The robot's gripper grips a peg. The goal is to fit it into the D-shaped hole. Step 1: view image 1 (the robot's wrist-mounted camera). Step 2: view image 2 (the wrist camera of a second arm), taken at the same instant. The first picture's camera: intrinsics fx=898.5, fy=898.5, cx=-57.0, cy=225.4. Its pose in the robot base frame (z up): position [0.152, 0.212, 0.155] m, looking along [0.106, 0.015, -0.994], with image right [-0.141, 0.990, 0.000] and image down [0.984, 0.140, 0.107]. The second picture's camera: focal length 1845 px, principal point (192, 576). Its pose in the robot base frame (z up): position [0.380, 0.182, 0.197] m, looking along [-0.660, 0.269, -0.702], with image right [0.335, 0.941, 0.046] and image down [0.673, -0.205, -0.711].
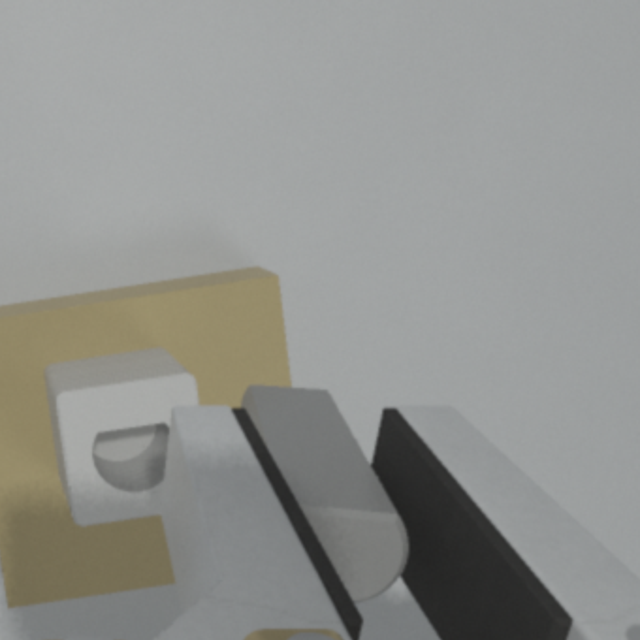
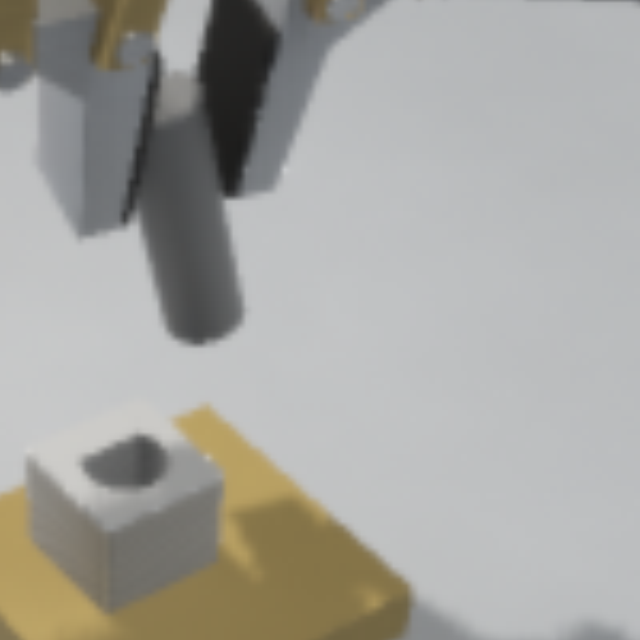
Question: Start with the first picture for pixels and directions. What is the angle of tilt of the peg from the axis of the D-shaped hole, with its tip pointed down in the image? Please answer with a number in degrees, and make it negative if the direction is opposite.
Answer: -1
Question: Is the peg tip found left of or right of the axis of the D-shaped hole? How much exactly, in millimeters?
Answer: 17.4 mm right
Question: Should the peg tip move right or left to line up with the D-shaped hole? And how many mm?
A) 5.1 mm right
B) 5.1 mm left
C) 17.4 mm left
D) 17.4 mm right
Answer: C
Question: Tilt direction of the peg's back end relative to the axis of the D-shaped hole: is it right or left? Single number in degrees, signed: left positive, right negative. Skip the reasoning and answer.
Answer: 14
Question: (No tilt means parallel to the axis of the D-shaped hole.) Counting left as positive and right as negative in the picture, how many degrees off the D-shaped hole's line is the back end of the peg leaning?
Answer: 14°
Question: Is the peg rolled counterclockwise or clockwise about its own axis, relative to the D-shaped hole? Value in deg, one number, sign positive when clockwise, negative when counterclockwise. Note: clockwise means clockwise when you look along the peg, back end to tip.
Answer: 9
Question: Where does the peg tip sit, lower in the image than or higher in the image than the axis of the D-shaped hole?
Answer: Higher
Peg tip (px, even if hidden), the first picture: (286, 410)
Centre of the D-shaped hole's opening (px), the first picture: (134, 451)
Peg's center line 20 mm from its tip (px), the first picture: (308, 467)
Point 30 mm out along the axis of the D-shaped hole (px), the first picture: (189, 544)
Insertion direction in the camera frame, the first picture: [0.00, -0.11, 0.99]
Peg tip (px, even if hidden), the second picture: (204, 317)
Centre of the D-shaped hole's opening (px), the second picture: (125, 460)
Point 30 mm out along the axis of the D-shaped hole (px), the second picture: (129, 284)
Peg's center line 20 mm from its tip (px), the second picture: (180, 210)
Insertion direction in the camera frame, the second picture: [-0.05, 0.71, 0.70]
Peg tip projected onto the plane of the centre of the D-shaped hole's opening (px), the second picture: (200, 386)
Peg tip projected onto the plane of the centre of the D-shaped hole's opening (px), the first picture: (254, 383)
